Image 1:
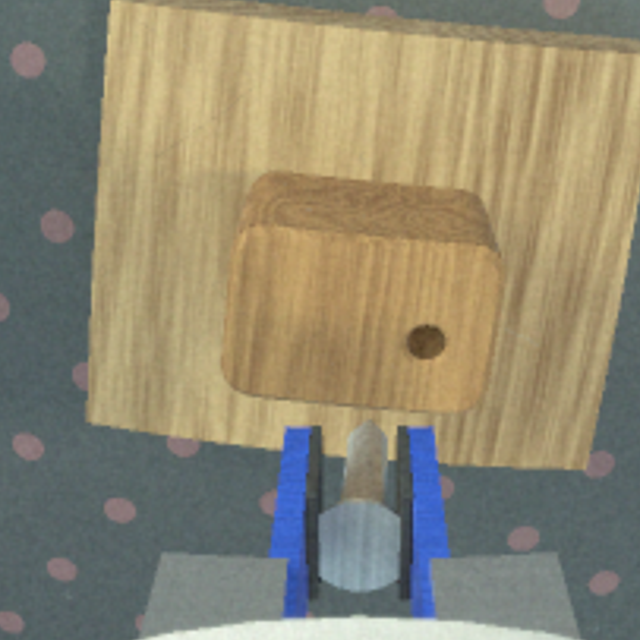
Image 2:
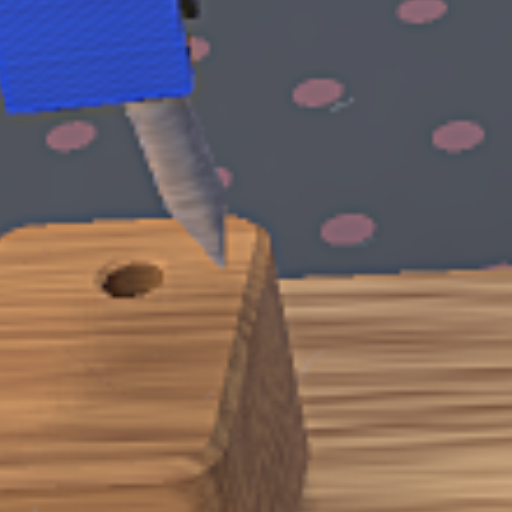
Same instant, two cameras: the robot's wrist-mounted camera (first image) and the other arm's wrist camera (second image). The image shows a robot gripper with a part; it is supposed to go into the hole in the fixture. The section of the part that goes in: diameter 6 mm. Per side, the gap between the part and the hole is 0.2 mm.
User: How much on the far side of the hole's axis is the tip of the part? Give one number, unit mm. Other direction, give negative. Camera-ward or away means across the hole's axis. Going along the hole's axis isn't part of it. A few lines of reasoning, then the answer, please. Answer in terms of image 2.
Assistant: Image 2: tip at (222, 265), hole at (132, 274)
Image 1: tip at (369, 421), hole at (426, 345)
Let g be the gap along the axis, d the offset away from image 2's camera, and s the offset to the right in image 2
s ≈ 9.1 mm
In image 2 it looks -1.0 mm out along the axis: 0.82 g + 0.57 d - 0.01 s = -1.0
In image 1 it looks -10.4 mm across the axis (right is positive): 1.0 d + 0.03 s = -10.4
Solving: g = 6.3 mm, d = -10.7 mm
Answer: -10.7

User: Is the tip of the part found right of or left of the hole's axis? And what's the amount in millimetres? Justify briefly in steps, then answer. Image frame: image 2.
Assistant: Tip at (222, 265), hole at (132, 274)
Gap along the axis ≈ 6.3 mm
Pushed straight in, it lands at (232, 315)
Its miss has a component of 89.7 px right
Scale that way ≈ 9.81 px/mm
Offset = 89.7 / 9.81 = 9.1 mm
Answer: 9.1 mm right

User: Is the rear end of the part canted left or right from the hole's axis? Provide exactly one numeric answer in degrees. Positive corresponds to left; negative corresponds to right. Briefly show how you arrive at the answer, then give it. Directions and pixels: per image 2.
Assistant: Tip at (222, 265)
10 mm back along its center line: (191, 187)
If it were straight, that would be at (206, 183)
The difference has a component of 15.1 px left
At about 10.23 px/mm, that's 15.1 / 10.23 = 1.5 mm
Its rear end leans asin(1.5 / 10) = 9° that way, so its tip points right
Answer: 9
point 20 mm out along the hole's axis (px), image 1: (434, 404)
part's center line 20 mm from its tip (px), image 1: (365, 472)
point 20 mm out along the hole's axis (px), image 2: (96, 113)
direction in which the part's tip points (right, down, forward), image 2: [0.23, 0.75, 0.61]
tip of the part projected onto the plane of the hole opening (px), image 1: (369, 402)

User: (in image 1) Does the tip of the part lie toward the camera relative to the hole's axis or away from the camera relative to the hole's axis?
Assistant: away

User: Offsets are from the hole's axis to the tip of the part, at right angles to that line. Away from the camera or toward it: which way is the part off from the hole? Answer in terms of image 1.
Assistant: away
